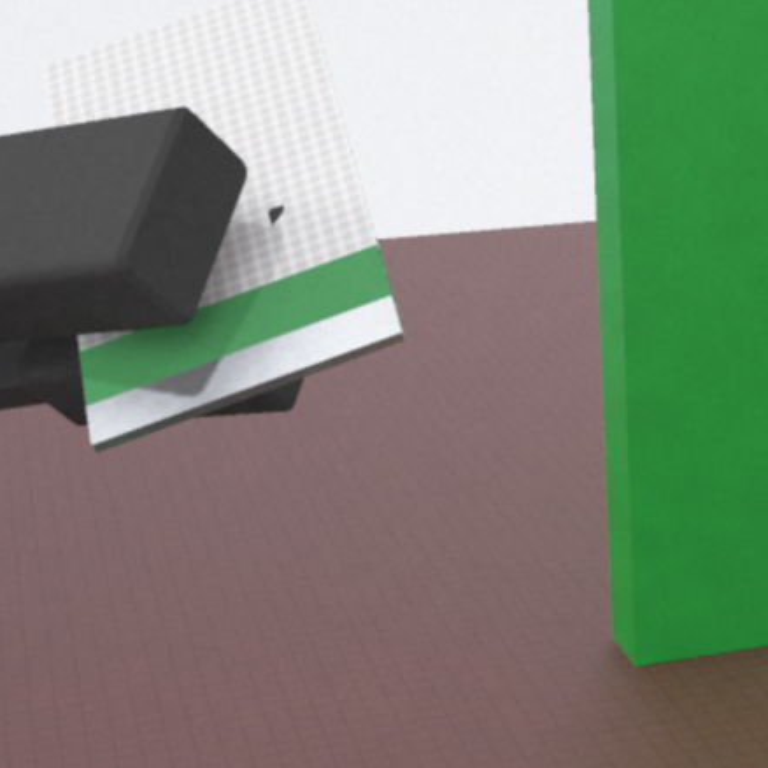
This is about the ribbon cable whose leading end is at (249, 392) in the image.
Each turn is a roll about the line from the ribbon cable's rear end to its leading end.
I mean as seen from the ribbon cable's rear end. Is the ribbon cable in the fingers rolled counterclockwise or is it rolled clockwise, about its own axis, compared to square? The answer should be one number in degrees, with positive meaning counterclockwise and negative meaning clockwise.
15.6
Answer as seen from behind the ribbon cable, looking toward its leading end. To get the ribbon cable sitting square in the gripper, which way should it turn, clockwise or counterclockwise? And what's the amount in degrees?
clockwise, 15.6°
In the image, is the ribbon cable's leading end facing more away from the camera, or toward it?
toward
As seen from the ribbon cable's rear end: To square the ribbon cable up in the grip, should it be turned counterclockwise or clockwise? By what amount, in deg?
clockwise, 15.6°
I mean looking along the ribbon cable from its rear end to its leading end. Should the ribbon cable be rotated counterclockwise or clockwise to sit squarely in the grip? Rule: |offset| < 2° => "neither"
clockwise
